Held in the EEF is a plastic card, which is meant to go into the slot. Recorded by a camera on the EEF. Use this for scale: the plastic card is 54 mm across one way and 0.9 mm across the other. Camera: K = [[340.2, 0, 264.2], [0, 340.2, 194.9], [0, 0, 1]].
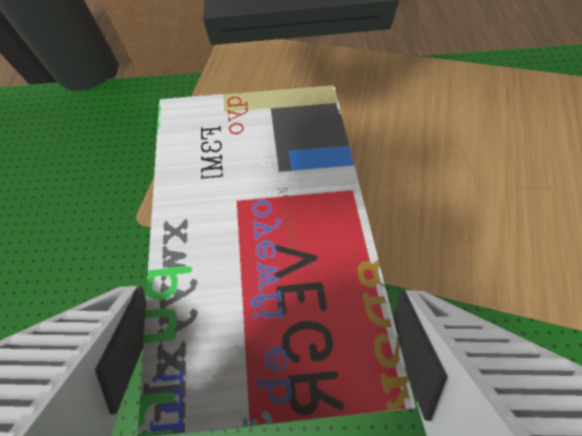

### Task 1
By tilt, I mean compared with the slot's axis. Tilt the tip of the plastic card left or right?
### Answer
Right

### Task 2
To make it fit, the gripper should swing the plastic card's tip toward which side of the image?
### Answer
Right

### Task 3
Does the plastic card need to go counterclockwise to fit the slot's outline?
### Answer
Yes

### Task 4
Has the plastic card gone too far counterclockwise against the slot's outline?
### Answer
No

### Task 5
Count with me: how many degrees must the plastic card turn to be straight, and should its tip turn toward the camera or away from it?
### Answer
4.1 degrees, toward the camera.

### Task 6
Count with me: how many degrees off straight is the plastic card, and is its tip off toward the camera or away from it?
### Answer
4.1 degrees, away from the camera.
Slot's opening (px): x=298, y=24
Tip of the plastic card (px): x=247, y=93
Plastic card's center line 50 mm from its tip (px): x=261, y=246
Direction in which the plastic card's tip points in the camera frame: [-0.09, -0.88, 0.46]
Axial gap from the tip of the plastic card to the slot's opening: 28.9 mm
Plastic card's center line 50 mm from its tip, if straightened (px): x=247, y=251
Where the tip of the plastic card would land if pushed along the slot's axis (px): x=247, y=25
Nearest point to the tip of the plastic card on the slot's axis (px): x=304, y=91
